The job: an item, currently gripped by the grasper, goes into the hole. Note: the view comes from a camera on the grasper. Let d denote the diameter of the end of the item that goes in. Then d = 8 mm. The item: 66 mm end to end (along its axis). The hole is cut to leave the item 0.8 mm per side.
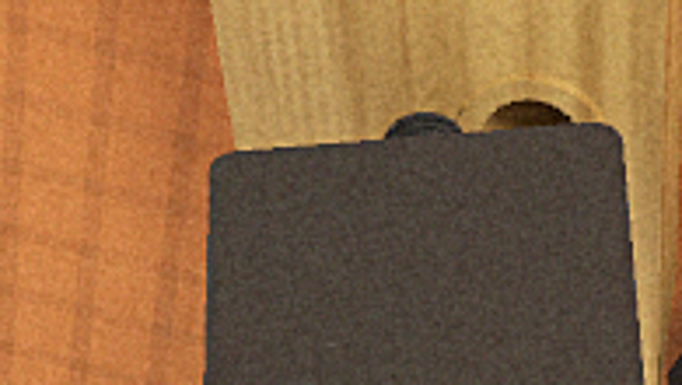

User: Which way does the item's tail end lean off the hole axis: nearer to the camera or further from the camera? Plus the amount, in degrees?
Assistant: further, 4°
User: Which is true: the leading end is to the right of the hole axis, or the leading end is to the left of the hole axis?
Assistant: left
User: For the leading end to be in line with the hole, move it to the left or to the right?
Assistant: right
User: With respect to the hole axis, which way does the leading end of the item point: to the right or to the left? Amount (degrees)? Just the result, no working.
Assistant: left, 12°
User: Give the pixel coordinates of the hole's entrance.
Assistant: (529, 145)
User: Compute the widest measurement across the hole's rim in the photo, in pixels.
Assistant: 102 px
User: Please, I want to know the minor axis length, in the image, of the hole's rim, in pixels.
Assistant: 82 px
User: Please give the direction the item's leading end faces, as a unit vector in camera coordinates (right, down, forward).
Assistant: [-0.01, -0.79, 0.62]
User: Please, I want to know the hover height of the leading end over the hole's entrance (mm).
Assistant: 2.5 mm
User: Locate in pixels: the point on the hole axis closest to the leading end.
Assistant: (526, 161)
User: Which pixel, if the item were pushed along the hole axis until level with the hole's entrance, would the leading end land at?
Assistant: (428, 125)
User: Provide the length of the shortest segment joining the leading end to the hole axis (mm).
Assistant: 9.7 mm
